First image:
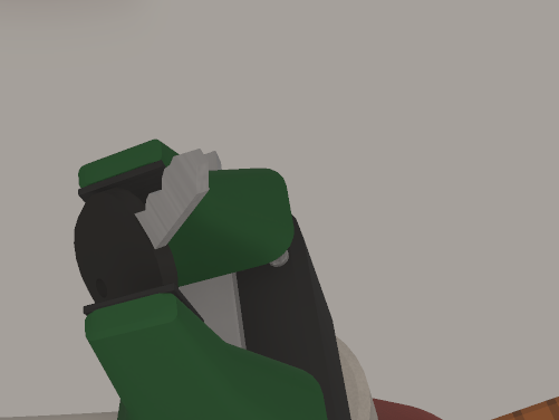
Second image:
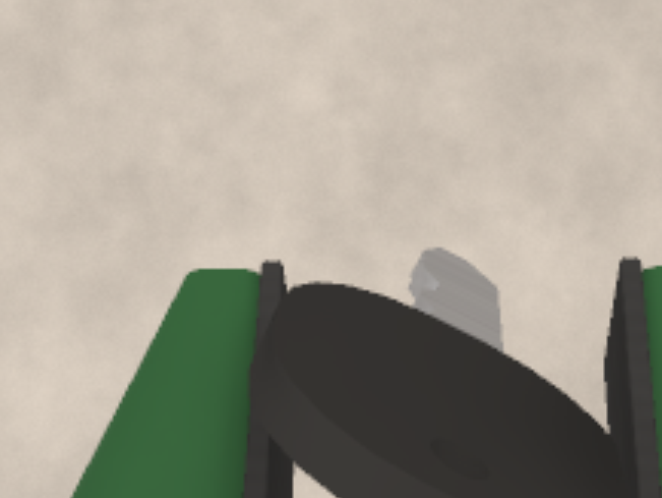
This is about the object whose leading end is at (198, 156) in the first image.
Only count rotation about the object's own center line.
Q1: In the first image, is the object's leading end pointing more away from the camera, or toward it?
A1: toward
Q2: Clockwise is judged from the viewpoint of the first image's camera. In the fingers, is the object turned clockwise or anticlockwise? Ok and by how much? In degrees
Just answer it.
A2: 28° anticlockwise
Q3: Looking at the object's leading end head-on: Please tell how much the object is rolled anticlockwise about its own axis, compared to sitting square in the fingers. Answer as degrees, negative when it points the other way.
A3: +28
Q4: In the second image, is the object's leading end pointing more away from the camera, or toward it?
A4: away
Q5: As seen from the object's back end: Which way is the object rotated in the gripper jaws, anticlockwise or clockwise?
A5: clockwise
